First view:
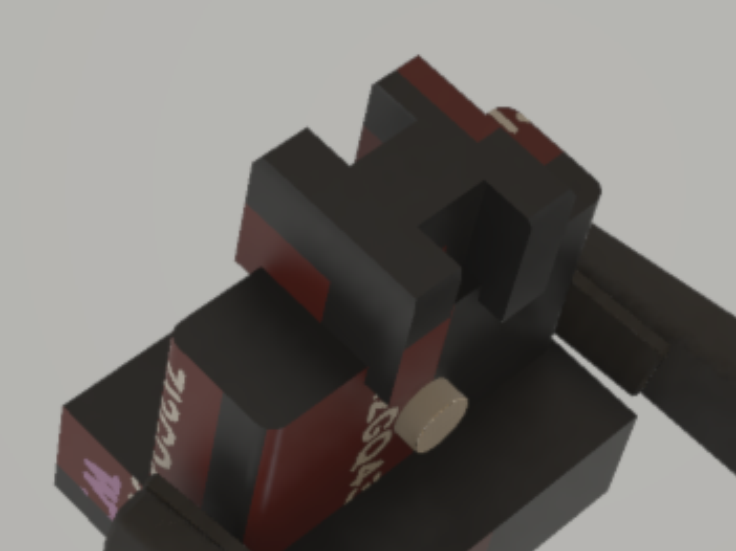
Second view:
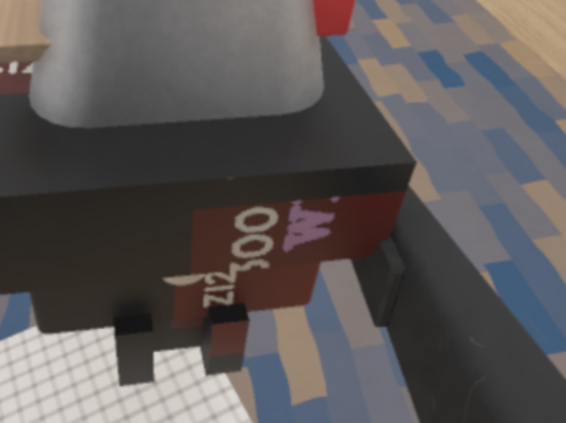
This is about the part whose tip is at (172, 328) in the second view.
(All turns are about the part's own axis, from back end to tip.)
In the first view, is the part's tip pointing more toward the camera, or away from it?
Toward
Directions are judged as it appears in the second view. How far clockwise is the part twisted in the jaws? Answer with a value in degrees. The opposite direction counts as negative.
-9
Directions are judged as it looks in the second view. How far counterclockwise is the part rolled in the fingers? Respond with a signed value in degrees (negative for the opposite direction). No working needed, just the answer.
9
